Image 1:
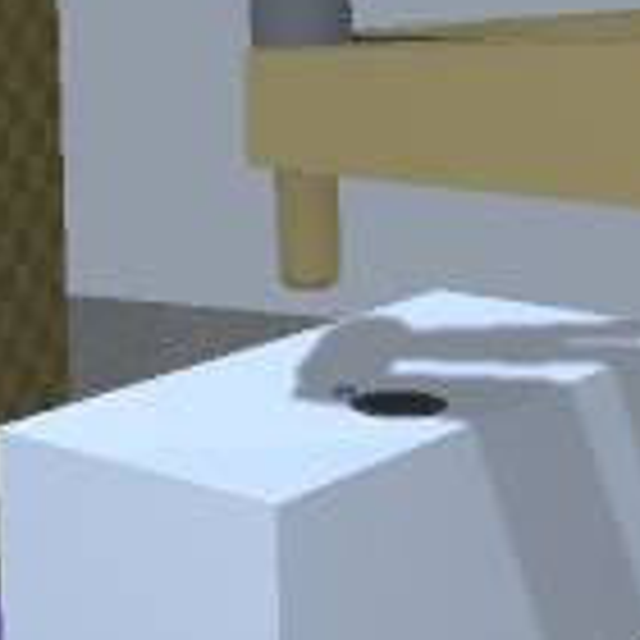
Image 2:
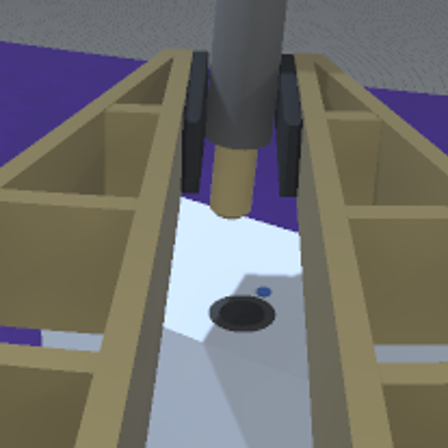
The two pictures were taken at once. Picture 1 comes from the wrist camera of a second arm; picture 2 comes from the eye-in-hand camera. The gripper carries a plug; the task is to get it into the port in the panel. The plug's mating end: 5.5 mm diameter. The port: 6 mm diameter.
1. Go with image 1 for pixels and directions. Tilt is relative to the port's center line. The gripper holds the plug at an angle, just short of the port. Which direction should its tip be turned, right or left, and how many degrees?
Left, 2 degrees
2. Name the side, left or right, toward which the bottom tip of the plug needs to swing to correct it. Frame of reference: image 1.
left
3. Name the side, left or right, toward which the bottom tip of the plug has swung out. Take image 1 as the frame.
right
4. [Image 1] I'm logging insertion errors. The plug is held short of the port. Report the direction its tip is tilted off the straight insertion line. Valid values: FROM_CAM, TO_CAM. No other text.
TO_CAM
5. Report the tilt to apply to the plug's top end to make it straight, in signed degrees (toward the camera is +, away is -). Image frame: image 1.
+4°
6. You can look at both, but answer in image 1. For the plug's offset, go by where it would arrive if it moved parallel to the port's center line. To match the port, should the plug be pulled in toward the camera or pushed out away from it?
Pushed out
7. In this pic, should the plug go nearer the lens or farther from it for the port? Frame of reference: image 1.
Farther
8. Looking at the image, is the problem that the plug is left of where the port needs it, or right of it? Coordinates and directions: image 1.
It's left of it.
